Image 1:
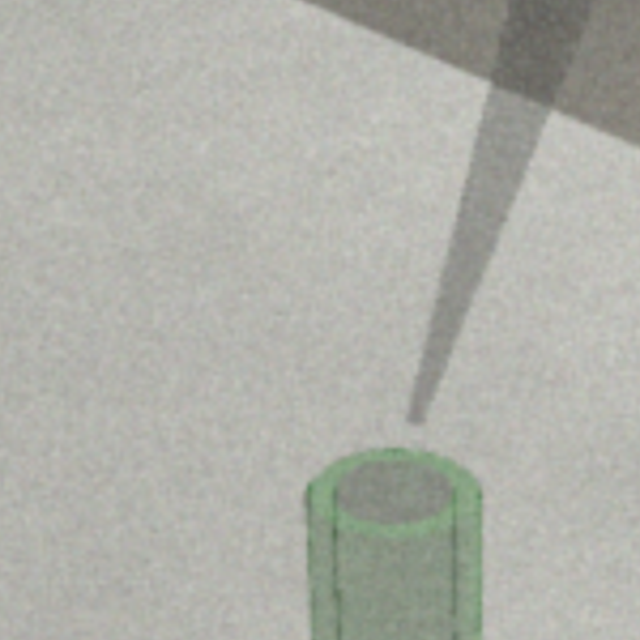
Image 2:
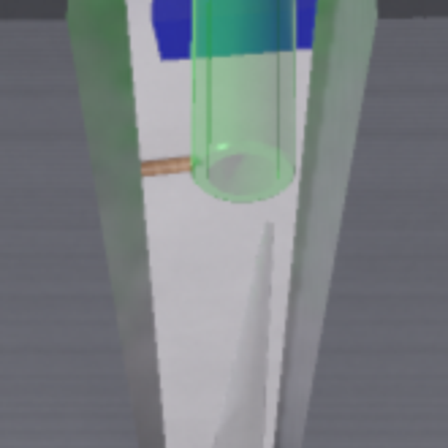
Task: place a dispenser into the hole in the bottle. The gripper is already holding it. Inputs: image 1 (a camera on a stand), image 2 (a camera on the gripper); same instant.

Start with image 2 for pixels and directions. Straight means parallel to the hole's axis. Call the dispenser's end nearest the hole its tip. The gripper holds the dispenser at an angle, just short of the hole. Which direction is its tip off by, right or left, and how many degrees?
Right, 6 degrees

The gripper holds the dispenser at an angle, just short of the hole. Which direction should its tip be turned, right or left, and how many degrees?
Left, 6 degrees

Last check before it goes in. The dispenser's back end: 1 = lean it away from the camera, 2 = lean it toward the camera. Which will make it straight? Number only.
1

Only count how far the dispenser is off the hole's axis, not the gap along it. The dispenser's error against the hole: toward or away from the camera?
Toward

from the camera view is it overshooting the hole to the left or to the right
to the right
